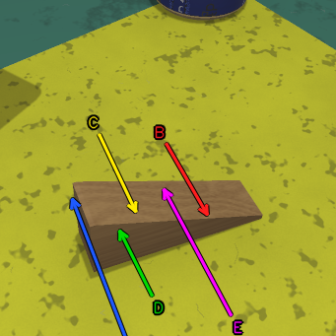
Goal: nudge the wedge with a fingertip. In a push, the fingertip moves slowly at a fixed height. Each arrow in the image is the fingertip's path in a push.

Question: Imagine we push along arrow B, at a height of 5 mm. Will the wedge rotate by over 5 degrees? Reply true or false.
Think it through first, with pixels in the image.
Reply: The push goes from (166, 144) to (207, 214).
In the image, it goes mostly down.
The center of mass is at (149, 217). Projected to the push's height, it's at (148, 226).
The push's line passes right of the center of mass.
Pushing down, right of the center of mass, turns it clockwise.
Answer: true
